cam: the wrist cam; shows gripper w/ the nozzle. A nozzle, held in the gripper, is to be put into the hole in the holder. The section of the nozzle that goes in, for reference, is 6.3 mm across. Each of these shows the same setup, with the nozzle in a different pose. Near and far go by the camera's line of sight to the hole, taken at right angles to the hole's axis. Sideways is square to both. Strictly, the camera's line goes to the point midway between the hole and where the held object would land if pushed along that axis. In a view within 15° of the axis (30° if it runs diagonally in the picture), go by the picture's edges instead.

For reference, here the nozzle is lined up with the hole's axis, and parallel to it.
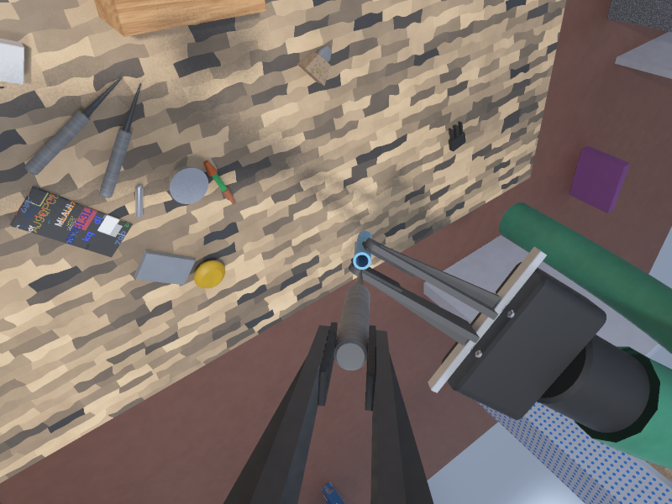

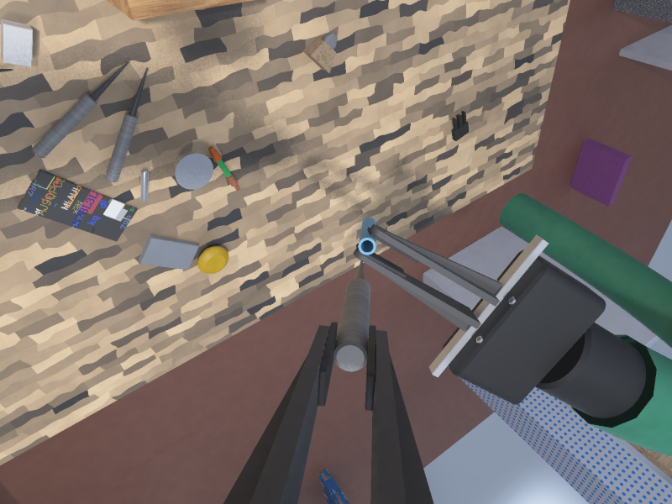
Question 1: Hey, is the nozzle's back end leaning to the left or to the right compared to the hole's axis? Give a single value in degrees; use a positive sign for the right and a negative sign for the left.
0
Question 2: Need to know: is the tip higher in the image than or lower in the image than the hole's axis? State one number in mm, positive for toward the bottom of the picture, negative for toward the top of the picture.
+1.5
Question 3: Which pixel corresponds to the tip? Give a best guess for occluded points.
(361, 261)
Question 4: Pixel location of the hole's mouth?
(367, 246)
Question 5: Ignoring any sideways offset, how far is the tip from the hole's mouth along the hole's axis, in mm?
Unclear from nearly end-on: about 14 to 44 mm. A side view would help.

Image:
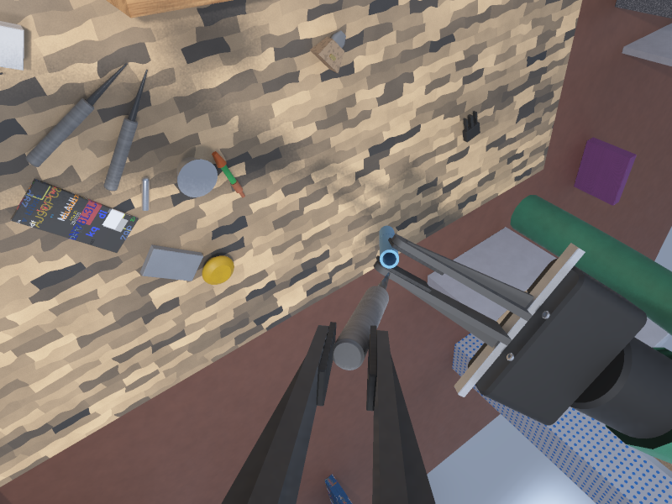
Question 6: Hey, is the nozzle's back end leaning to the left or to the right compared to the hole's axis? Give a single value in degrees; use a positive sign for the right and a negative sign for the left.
-9
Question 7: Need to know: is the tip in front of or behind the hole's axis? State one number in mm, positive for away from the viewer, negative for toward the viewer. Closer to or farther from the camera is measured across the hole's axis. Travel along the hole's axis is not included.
+6.3
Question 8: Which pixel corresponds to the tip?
(389, 273)
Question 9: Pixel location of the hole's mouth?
(389, 259)
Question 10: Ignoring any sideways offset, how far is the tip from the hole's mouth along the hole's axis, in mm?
Unclear from nearly end-on: about 0 to 20 mm. A side view would help.

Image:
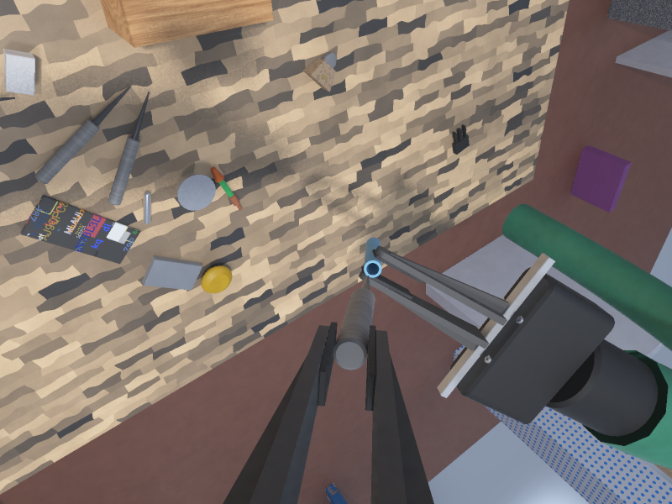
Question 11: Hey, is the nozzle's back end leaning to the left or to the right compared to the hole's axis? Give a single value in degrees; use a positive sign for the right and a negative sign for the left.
-2
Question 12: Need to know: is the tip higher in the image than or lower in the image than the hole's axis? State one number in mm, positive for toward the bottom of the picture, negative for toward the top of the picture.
-2.2
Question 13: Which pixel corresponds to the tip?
(368, 276)
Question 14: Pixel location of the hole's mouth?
(372, 269)
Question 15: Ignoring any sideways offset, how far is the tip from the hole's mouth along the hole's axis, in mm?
Unclear from nearly end-on: about 10 to 39 mm. A side view would help.

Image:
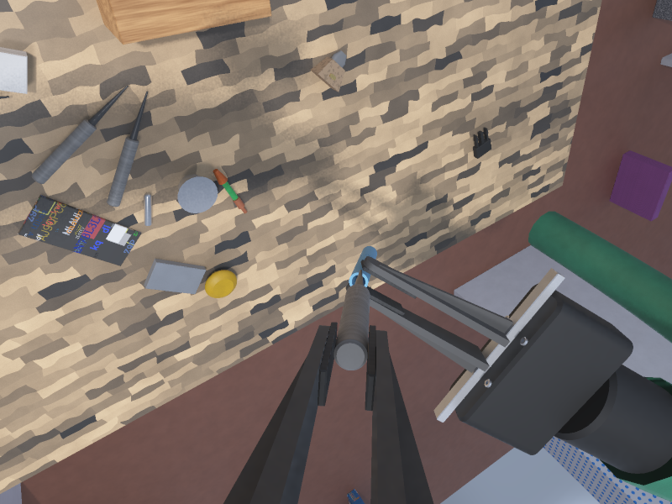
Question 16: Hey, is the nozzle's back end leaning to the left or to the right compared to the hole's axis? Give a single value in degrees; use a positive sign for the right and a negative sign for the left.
+4
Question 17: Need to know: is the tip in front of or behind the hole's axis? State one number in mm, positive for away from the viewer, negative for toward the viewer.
-6.3
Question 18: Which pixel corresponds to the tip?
(360, 270)
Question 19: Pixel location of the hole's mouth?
(358, 281)
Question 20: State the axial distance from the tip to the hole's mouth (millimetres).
0.4 mm

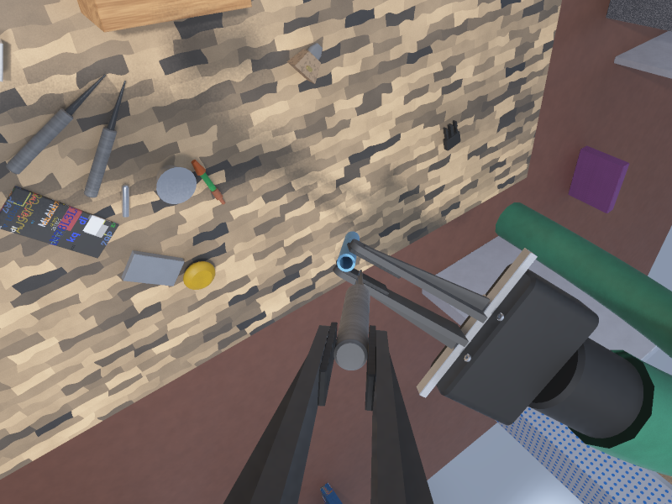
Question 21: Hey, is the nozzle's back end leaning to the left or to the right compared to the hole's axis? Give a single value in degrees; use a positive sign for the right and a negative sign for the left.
0
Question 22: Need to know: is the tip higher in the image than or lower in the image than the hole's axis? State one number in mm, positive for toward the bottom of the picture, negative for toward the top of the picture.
+1.0
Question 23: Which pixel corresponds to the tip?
(360, 270)
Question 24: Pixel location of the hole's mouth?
(346, 262)
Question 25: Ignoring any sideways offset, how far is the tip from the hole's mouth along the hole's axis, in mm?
Unclear from nearly end-on: about 0 to 27 mm. A side view would help.

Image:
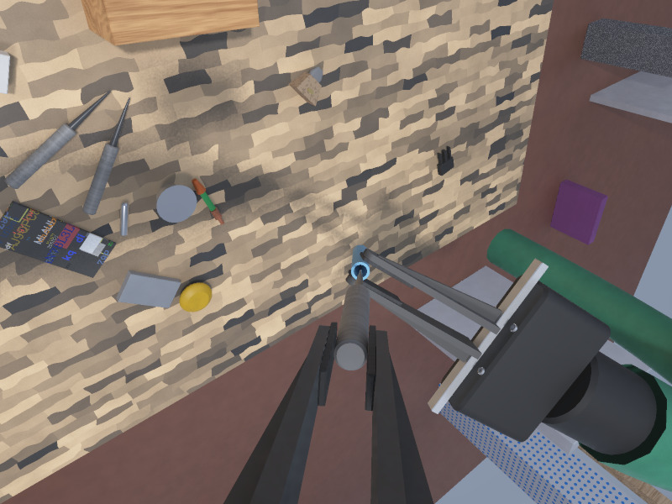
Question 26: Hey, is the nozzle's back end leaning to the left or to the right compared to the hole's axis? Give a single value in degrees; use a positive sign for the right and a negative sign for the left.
-2
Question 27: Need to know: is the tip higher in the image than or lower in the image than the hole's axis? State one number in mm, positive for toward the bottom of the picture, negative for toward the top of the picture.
-2.1
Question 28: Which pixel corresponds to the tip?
(360, 270)
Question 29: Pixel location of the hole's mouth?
(360, 271)
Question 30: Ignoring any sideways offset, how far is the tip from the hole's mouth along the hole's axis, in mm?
Unclear from nearly end-on: about 0 to 23 mm. A side view would help.

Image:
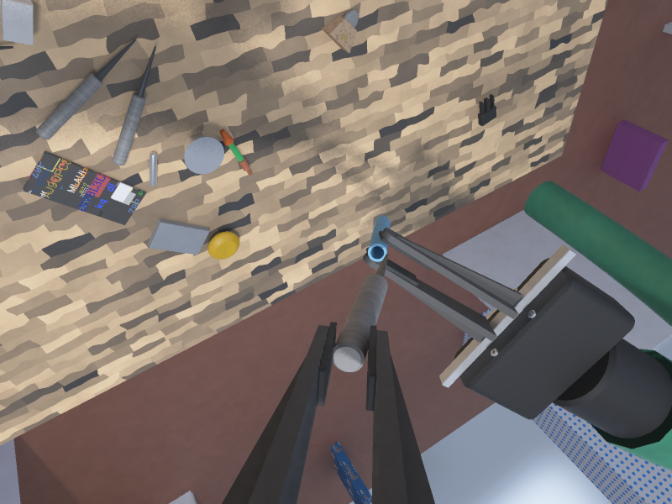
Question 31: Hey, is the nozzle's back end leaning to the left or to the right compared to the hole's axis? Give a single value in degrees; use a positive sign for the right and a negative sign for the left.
-5
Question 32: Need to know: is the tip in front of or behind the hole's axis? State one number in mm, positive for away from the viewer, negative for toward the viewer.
-2.9
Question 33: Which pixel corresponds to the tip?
(387, 254)
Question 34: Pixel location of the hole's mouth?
(377, 252)
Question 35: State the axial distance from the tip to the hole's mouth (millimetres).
10.0 mm
